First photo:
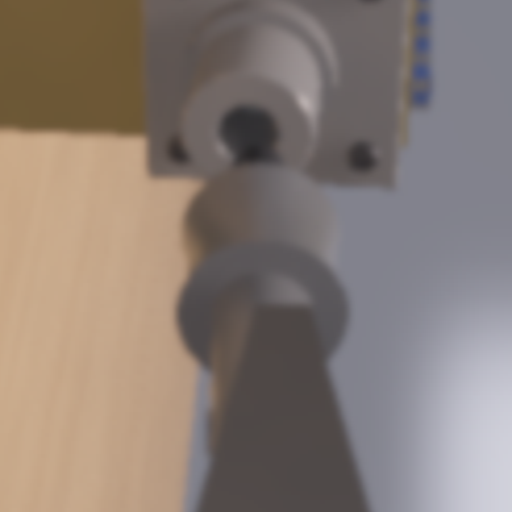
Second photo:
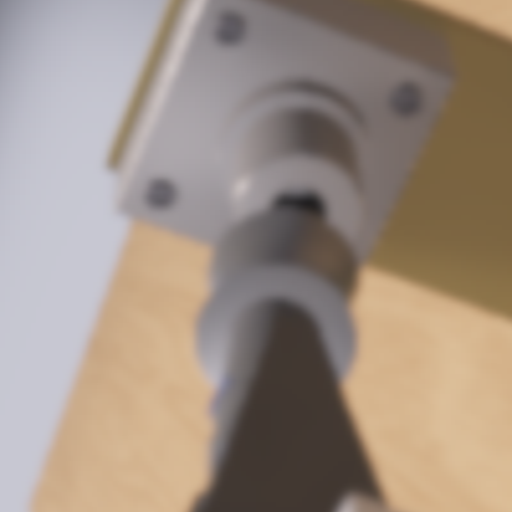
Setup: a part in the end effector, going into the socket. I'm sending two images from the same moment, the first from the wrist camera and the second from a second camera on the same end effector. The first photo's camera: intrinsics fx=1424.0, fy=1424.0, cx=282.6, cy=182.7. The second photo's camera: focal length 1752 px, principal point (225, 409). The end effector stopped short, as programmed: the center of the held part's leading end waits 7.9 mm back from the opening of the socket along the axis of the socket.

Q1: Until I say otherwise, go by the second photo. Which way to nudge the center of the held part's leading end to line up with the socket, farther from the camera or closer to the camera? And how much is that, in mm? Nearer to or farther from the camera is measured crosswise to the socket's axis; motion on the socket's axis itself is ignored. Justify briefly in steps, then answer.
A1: The second photo: tip at (290, 229), socket at (298, 216)
The first photo: tip at (258, 169), socket at (247, 133)
Let g be the gap along the axis, d the offset away from the second photo's camera, and s the offset to the right in the second photo
s ≈ -1.2 mm
In the second photo it looks 1.5 mm out along the axis: 0.41 g + 0.91 d + 0.01 s = 1.5
In the first photo it looks 4.1 mm out along the axis: 0.43 g - 0.73 d + 0.53 s = 4.1
Solving: g = 7.8 mm, d = -1.9 mm
So: 1.9 mm farther

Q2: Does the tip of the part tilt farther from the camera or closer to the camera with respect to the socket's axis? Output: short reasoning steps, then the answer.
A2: If it were straight, the part would be seen about 25° from end-on
It's seen about 22° from end-on
Its tail end leans 25 - 22 = 3° closer to the camera, so its tip points farther from the camera
So: Farther

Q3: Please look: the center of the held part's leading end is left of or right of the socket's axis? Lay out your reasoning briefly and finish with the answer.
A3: Tip at (290, 229), socket at (298, 216)
Gap along the axis ≈ 7.9 mm
Pushed straight in, it lands at (288, 203)
Its miss has a component of 9.4 px left
Scale that way ≈ 7.61 px/mm
Offset = 9.4 / 7.61 = 1.2 mm
So: Left
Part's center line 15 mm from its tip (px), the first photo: (259, 229)
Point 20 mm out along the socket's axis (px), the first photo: (234, 205)
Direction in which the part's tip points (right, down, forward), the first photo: [-0.03, -0.47, 0.88]
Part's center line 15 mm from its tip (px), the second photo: (284, 275)
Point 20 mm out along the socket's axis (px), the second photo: (303, 284)
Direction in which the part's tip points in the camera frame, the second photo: [0.08, -0.47, 0.88]
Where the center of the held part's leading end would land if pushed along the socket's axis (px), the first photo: (262, 142)

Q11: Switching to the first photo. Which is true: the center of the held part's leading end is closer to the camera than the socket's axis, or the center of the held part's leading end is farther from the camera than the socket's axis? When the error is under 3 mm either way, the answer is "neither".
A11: neither
